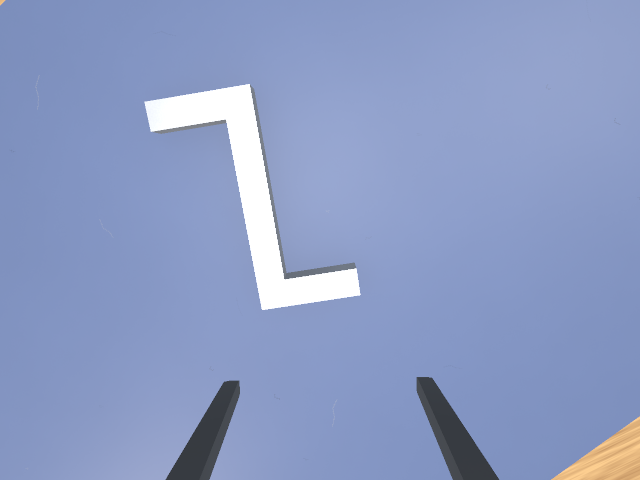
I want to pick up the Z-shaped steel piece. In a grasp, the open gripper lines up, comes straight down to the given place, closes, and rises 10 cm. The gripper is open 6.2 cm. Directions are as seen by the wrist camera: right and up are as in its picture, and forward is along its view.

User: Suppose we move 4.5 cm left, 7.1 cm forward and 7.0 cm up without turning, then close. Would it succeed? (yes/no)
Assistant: yes

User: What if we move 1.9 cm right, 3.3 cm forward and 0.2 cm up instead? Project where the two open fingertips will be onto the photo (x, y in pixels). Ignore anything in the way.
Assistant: (299, 356) and (445, 353)

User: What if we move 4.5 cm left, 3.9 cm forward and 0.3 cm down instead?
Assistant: (153, 364) and (295, 361)

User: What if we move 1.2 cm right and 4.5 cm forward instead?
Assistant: (283, 353) and (421, 351)
